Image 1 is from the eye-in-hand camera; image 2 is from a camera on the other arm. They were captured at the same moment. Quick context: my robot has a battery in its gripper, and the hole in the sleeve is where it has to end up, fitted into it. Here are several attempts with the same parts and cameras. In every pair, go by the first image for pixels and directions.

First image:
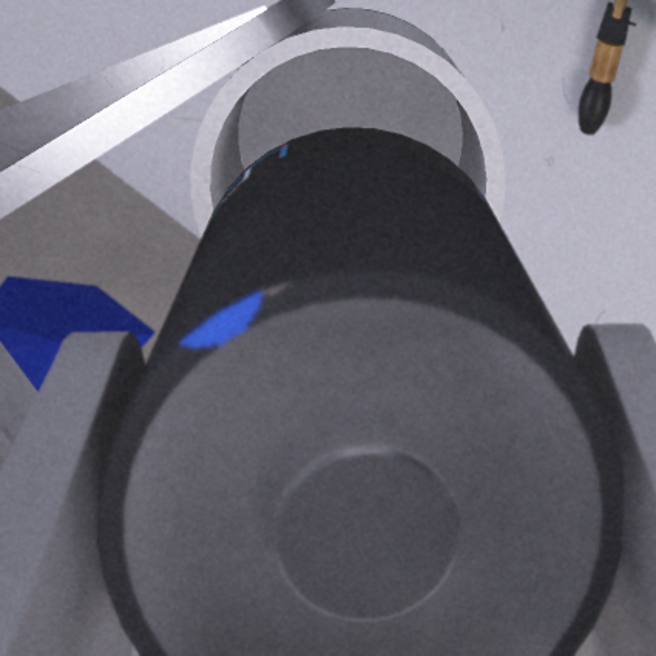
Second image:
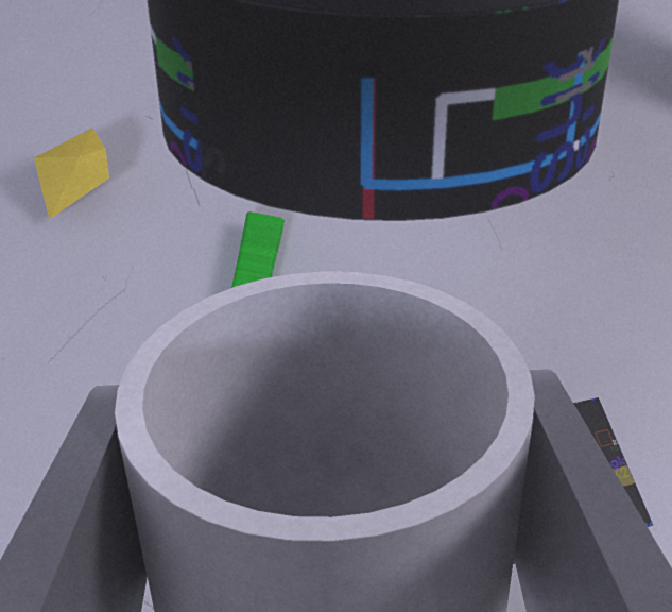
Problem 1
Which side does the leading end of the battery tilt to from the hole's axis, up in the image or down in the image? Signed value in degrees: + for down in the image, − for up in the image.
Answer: -0.1
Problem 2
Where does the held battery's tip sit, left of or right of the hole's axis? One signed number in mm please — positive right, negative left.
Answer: 0.6
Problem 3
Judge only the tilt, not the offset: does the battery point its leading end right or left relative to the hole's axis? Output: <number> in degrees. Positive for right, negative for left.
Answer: -0.9
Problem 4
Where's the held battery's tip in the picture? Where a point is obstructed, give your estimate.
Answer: (354, 279)
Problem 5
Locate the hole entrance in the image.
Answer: (349, 185)

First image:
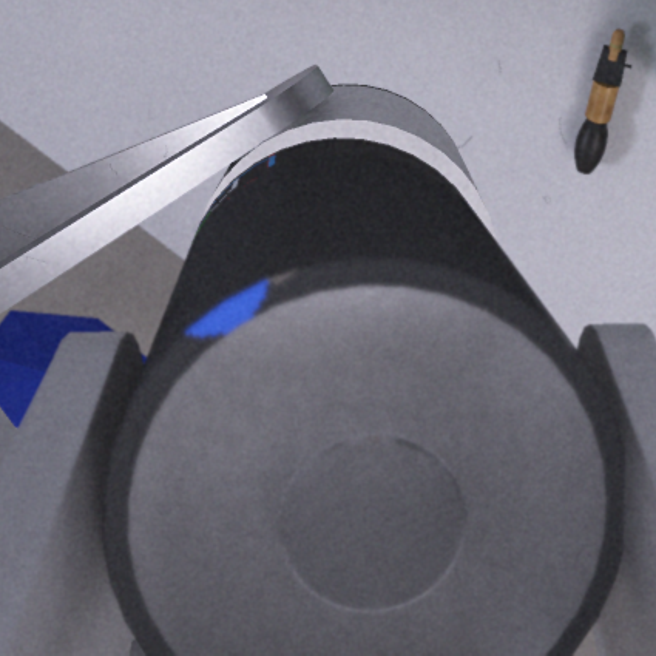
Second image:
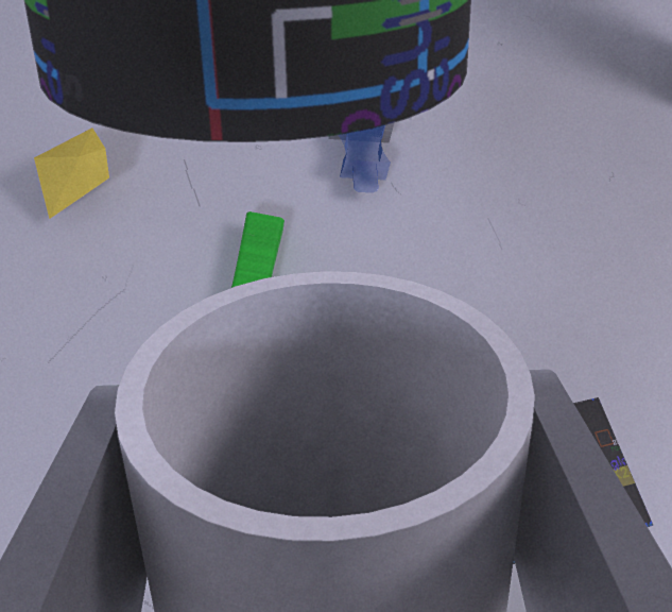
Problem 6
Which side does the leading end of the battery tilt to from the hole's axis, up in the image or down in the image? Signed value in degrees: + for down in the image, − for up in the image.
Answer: 1.3
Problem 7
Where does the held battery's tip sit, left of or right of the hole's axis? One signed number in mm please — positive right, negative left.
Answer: -0.3
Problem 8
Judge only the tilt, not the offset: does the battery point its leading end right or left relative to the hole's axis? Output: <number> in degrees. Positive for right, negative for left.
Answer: -2.6
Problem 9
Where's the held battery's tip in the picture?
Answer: (341, 290)
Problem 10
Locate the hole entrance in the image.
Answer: (347, 271)

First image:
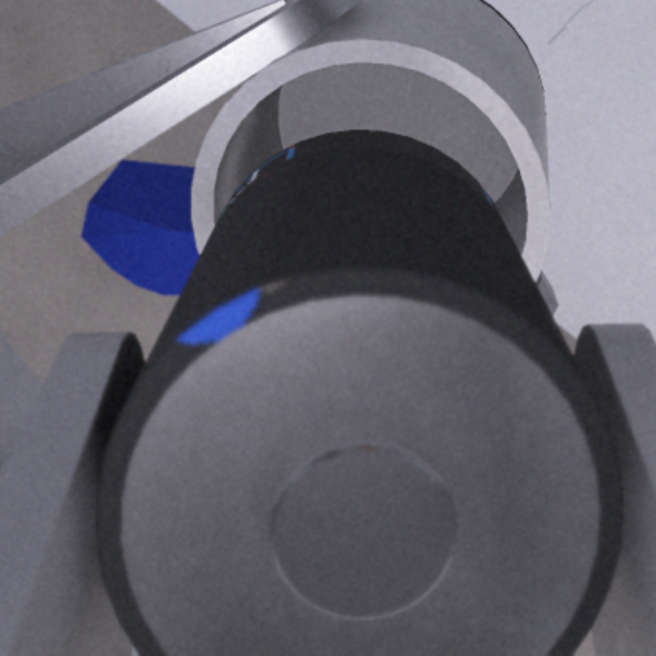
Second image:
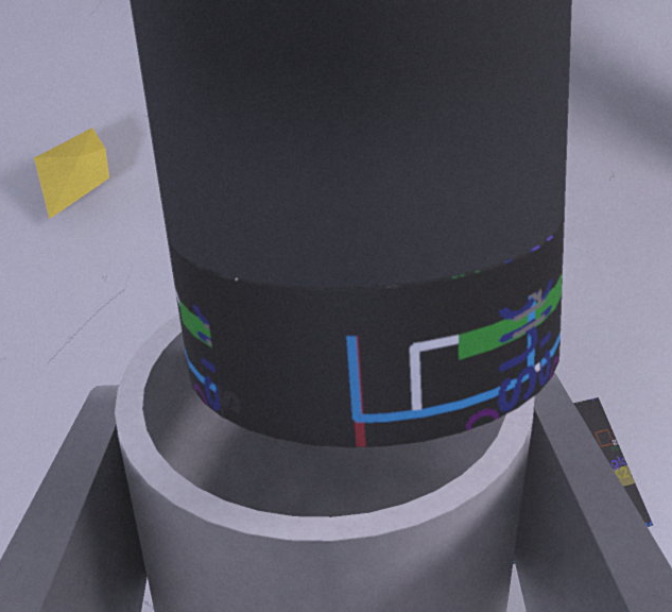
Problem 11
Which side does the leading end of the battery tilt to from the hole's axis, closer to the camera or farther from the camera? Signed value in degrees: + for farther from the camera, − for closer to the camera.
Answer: 9.5
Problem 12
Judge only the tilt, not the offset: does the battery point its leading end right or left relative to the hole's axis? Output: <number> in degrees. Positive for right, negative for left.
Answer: -4.3
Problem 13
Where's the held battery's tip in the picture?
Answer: (361, 282)
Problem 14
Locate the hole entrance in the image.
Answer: (369, 217)

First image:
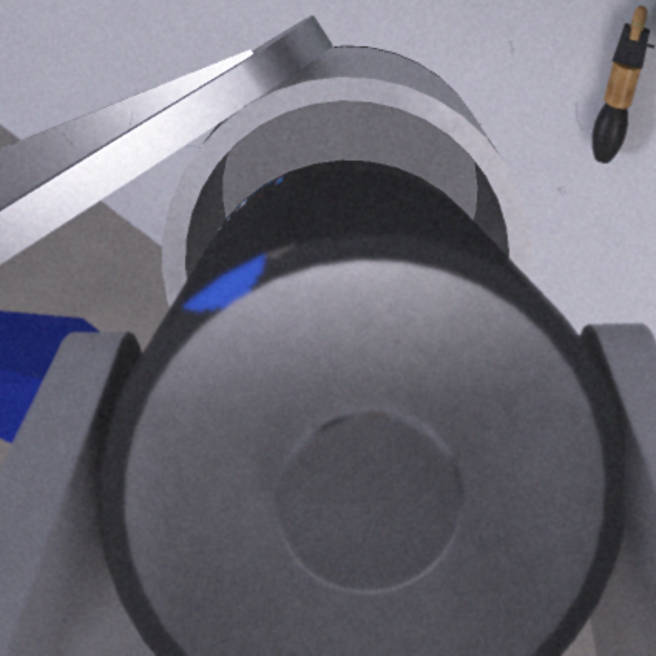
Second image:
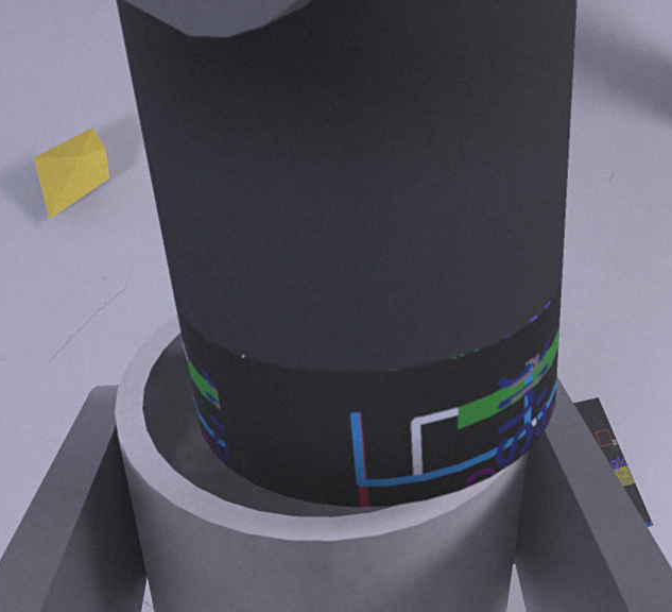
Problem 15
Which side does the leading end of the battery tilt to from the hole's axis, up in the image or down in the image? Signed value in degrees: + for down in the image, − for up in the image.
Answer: 4.9
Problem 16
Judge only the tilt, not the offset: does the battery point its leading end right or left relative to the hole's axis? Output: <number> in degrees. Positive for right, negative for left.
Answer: -1.7
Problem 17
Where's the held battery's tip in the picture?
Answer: (349, 313)
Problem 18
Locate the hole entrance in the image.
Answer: (349, 261)

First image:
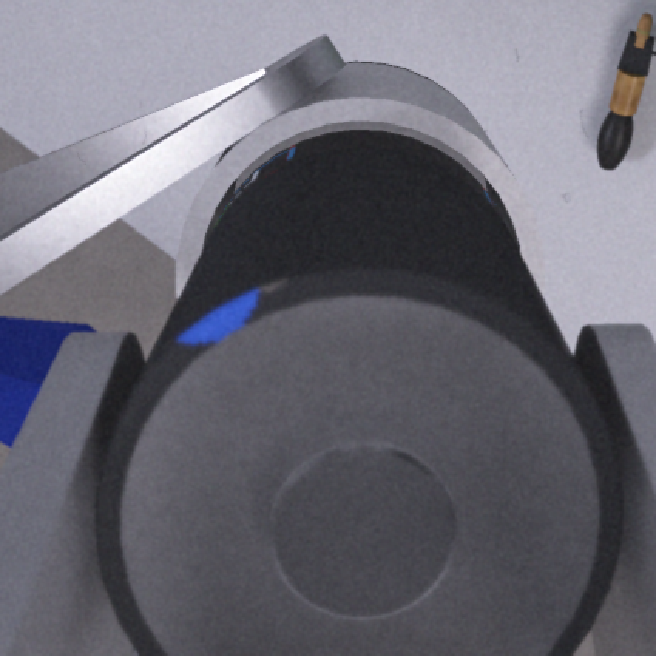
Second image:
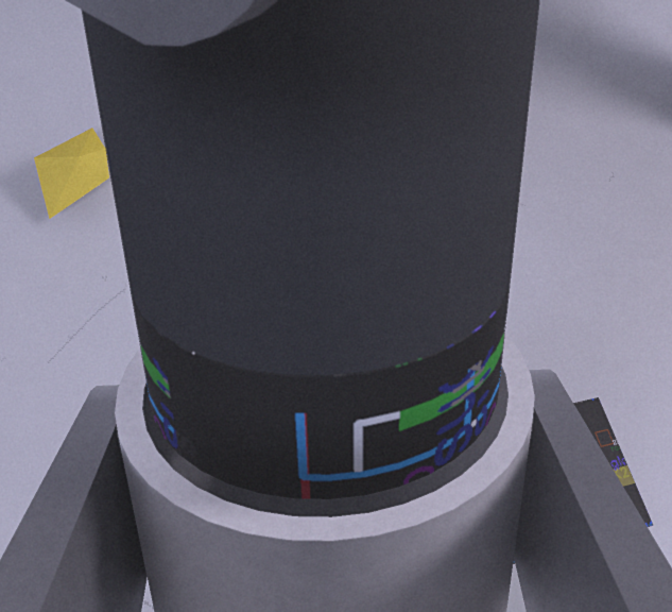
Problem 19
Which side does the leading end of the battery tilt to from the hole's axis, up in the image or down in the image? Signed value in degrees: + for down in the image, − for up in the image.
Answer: 0.0
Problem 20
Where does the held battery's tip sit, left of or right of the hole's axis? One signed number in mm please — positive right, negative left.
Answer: 0.0
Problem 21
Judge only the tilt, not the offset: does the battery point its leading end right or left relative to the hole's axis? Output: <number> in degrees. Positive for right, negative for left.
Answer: 0.1
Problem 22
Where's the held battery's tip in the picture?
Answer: (362, 282)
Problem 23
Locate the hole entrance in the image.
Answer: (362, 281)

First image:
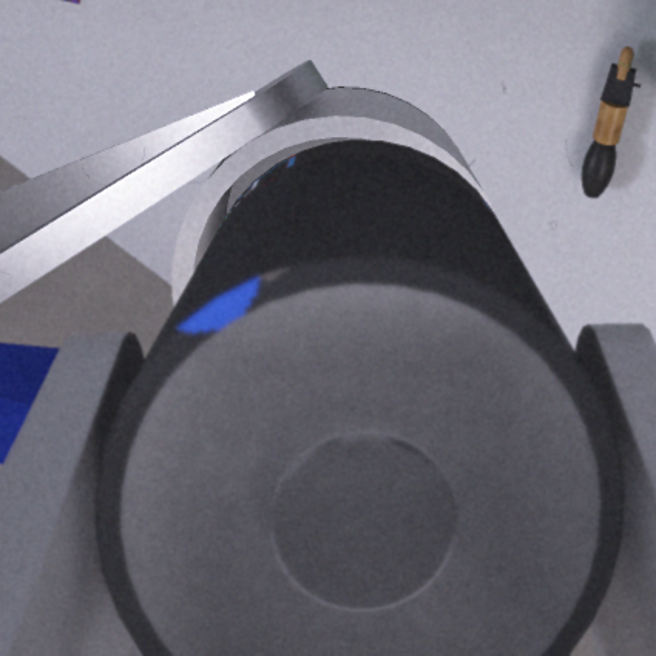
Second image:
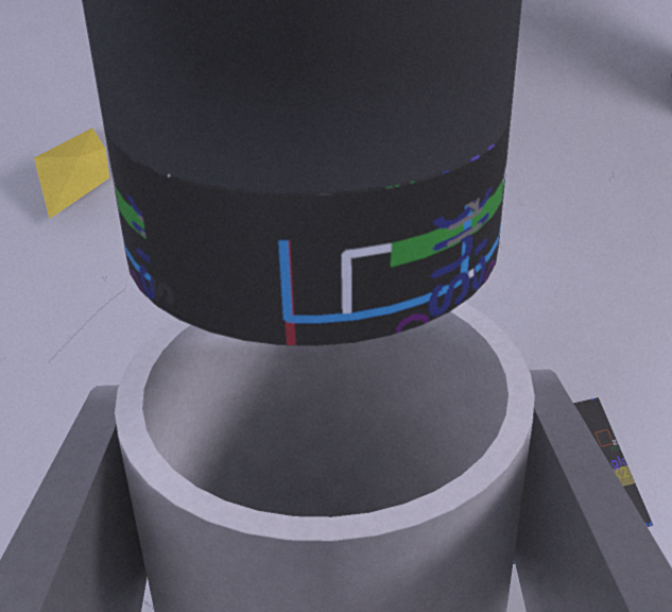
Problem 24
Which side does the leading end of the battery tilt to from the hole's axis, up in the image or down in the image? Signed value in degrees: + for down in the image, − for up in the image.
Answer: 0.0
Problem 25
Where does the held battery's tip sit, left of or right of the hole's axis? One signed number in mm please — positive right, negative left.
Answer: 2.3
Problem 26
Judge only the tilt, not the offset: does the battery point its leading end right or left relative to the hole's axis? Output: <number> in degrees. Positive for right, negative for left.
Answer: 0.0
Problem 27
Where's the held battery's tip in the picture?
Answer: (362, 292)
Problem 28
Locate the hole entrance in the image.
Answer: (342, 284)
